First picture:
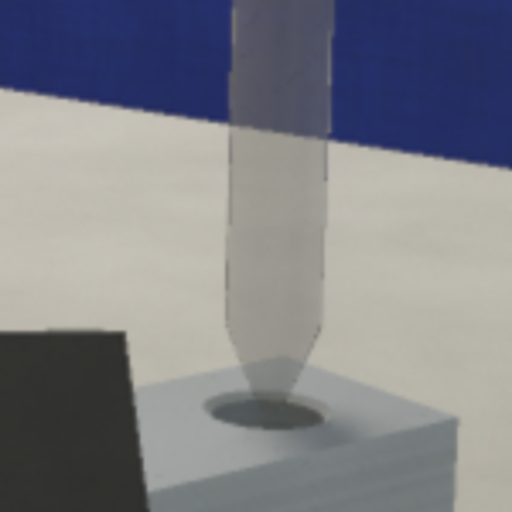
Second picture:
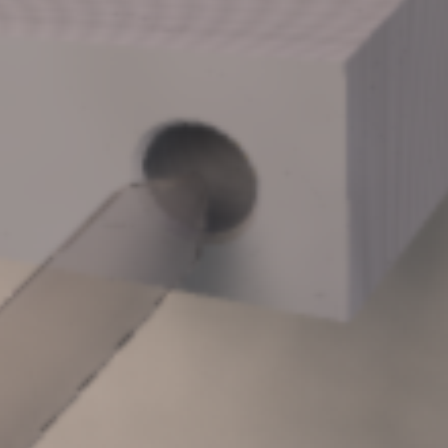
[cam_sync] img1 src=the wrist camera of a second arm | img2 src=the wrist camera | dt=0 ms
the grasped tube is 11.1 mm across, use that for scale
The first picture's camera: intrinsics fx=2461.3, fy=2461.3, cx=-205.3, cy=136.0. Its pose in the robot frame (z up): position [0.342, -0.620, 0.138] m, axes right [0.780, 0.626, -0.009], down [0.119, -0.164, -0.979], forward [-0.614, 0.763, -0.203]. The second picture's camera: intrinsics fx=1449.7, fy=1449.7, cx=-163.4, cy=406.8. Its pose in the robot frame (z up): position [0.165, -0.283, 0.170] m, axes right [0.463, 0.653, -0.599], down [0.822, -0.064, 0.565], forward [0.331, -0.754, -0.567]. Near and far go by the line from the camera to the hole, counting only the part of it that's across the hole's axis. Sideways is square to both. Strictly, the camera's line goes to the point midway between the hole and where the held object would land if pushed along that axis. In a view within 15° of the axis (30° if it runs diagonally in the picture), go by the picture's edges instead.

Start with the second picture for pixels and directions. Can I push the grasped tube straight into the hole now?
Yes. It's lined up and straight, so slide it straight in.
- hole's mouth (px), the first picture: x=267, y=409
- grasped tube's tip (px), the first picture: x=270, y=407
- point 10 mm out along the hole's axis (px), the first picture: x=270, y=326
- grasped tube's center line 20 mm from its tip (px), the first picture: x=275, y=241
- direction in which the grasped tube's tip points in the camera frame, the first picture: [0.01, 0.98, 0.20]
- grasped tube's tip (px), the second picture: x=197, y=185
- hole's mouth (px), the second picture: x=194, y=183
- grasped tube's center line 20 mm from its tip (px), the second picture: x=102, y=283
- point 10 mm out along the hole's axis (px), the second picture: x=149, y=230
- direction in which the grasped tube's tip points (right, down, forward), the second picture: [0.60, -0.57, 0.57]
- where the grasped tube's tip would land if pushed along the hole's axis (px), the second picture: x=197, y=184
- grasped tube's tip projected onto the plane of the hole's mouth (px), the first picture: x=270, y=409
